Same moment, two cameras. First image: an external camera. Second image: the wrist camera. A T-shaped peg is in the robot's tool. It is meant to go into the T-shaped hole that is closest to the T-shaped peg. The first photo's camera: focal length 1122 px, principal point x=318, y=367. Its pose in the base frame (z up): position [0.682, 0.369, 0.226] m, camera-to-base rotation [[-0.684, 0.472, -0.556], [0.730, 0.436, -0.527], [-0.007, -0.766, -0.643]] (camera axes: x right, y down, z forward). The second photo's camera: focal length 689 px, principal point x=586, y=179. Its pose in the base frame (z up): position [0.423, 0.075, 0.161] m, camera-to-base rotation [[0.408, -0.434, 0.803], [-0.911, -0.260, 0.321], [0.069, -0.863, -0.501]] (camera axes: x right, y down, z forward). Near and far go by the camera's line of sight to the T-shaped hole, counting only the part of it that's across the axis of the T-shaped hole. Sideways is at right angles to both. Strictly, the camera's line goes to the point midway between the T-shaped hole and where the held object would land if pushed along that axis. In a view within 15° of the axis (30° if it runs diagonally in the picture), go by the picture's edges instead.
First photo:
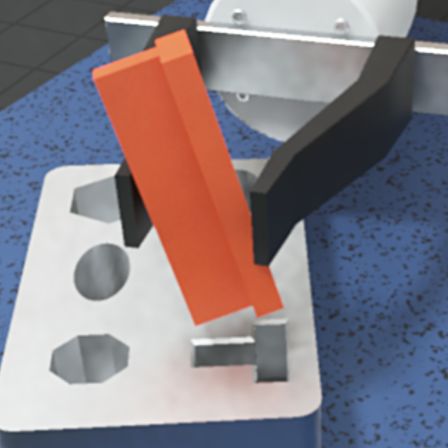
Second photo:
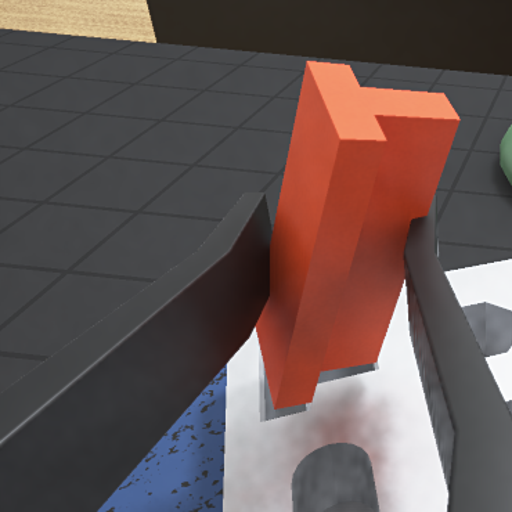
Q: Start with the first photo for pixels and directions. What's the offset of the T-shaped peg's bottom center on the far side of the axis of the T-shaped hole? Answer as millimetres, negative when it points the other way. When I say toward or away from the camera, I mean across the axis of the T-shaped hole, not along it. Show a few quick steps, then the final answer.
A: The first photo: bottom at x=235, y=304, T-shaped hole at x=240, y=351
The second photo: bottom at x=320, y=355, T-shaped hole at x=319, y=365
Let g be the gap along the axis, d the offset away from the first photo's camera, and s the offset to the right in the first photo
s ≈ -0.6 mm
In the first photo it looks 13.4 mm out along the axis: 0.78 g + 0.63 d = 13.4
In the second photo it looks 2.2 mm out along the axis: 0.73 g - 0.69 d = 2.2
Solving: g = 10.7 mm, d = 8.1 mm
=> 8.1
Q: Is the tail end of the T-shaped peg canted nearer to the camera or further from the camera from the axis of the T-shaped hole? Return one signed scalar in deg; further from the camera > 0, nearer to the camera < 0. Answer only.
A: 10
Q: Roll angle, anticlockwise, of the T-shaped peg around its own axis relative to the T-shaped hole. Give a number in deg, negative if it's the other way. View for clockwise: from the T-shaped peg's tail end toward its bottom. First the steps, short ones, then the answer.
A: Across its bottom, its midline runs from x=193, y=319 to x=277, y=289
Matched to the T-shaped hole, that would run from x=193, y=316 to x=277, y=291
So it's rolled about 8° anticlockwise
=> 8
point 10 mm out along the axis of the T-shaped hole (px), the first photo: x=239, y=323
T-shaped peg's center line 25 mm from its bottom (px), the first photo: x=205, y=226
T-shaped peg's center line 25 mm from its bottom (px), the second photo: x=340, y=282
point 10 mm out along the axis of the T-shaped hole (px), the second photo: x=314, y=336
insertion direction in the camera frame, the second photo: [-0.07, 0.86, 0.50]
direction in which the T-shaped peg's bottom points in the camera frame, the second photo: [-0.38, 0.78, 0.50]
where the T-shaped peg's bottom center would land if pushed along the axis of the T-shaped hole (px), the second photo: x=325, y=387
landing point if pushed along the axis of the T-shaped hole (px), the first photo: x=237, y=334
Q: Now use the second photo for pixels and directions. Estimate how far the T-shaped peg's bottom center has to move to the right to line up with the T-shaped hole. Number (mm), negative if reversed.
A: -0.6
